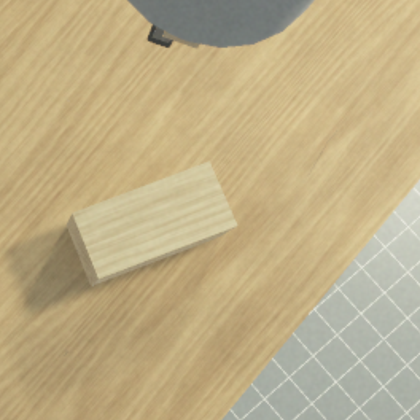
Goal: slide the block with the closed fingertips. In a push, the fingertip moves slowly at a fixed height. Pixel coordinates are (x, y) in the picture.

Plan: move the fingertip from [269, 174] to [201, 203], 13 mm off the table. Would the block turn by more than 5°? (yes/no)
no
